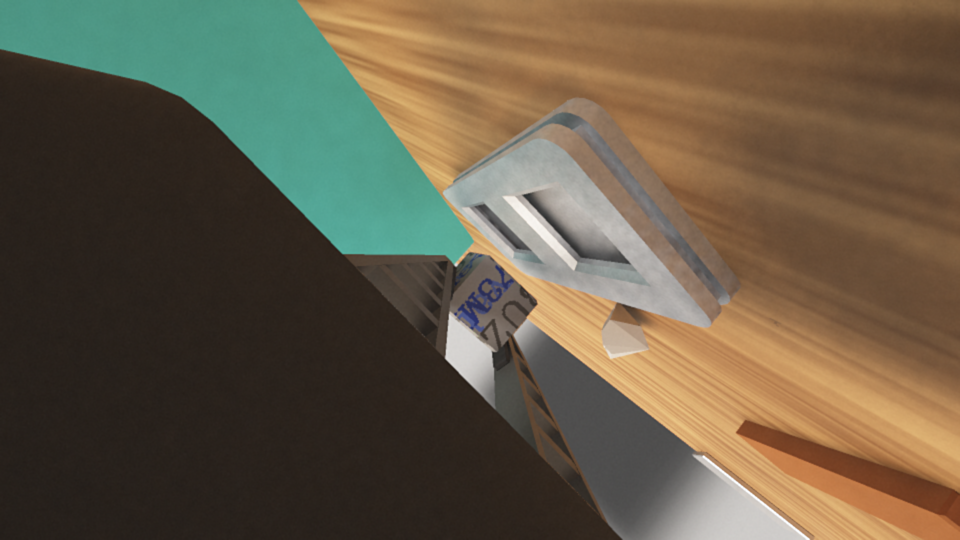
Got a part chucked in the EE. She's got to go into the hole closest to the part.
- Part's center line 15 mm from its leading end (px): (474, 306)
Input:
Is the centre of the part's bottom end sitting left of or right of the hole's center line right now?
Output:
Right
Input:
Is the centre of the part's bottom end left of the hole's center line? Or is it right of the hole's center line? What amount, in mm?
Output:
10.0 mm right
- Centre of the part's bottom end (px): (502, 274)
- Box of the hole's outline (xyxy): [466, 206, 539, 260]
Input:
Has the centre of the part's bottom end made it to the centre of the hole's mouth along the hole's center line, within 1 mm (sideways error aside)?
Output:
No
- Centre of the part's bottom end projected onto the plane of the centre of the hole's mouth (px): (520, 253)
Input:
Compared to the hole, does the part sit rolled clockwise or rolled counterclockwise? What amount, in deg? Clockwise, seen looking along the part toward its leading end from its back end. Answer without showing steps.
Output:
1° counterclockwise
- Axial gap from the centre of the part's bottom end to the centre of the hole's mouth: 9.8 mm
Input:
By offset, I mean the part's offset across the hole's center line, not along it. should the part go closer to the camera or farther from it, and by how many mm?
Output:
closer to the camera, 2.6 mm
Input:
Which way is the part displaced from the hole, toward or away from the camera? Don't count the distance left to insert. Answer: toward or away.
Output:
away
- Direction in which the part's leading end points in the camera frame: [0.66, -0.75, 0.09]
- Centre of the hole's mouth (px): (500, 233)
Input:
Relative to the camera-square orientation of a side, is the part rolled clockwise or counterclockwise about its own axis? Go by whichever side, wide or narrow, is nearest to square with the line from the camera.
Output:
Clockwise
